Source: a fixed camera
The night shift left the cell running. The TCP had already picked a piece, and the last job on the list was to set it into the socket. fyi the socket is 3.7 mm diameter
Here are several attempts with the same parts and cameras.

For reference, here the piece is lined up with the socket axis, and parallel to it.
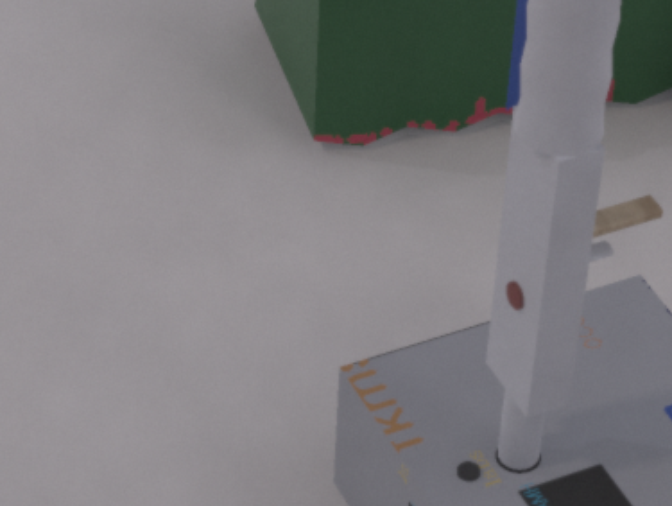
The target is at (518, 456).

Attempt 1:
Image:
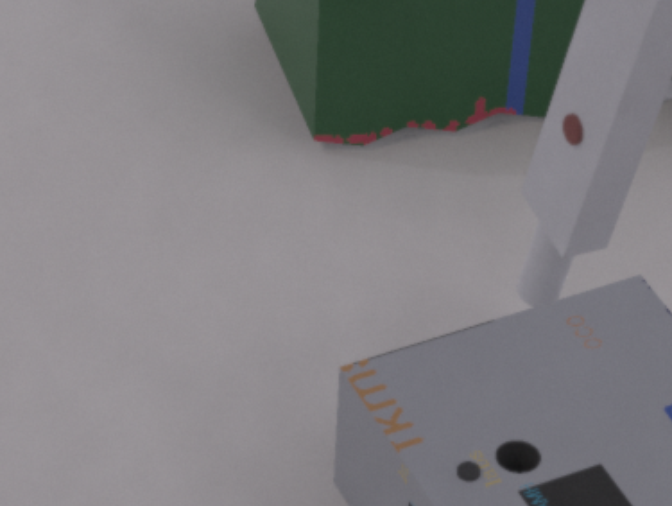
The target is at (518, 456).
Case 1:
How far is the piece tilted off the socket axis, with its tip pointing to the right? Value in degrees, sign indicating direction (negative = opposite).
-9

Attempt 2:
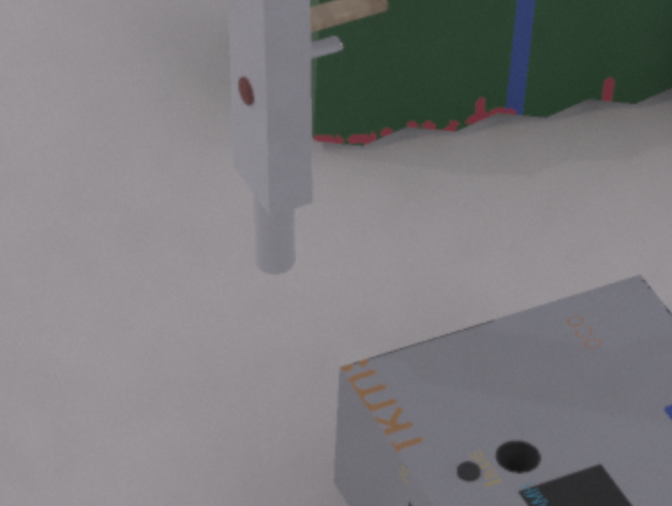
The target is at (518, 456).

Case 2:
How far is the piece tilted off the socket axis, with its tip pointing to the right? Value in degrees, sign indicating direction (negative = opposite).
2

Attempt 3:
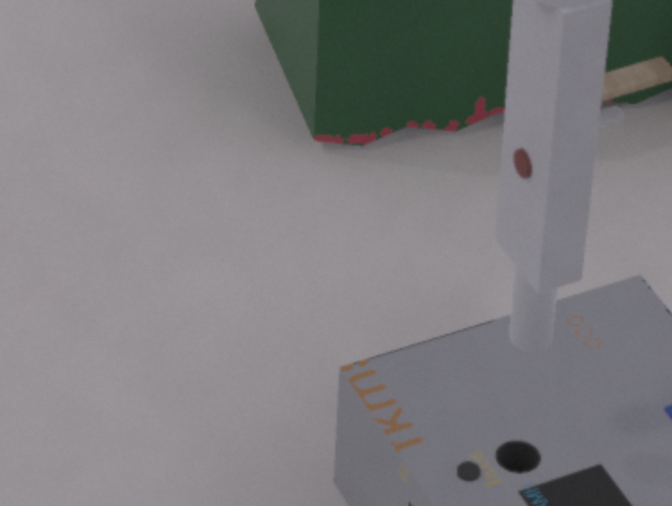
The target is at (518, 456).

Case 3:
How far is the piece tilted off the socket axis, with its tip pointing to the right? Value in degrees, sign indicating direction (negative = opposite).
1

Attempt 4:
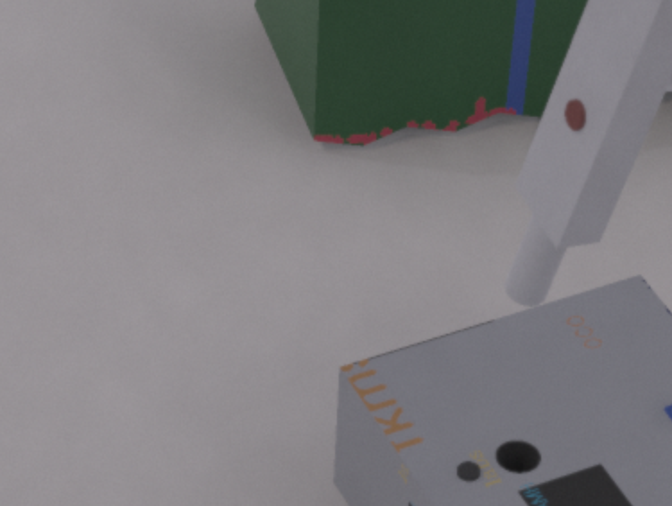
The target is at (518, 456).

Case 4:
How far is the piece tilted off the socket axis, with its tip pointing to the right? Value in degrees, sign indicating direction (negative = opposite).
-12

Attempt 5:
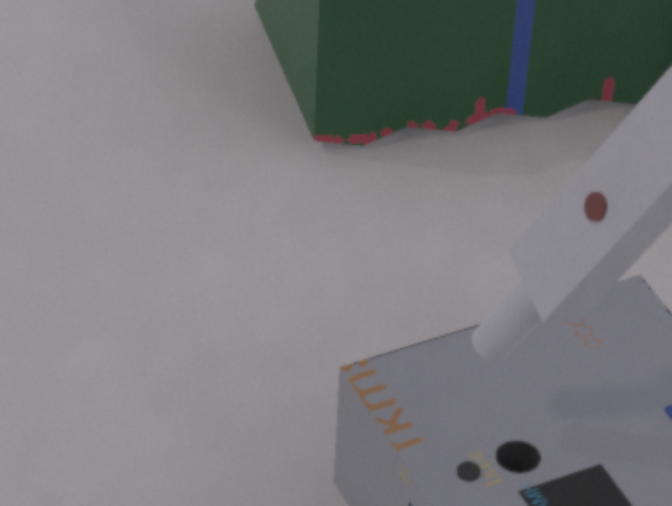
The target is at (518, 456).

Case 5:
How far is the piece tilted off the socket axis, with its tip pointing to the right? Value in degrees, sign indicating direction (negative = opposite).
-27
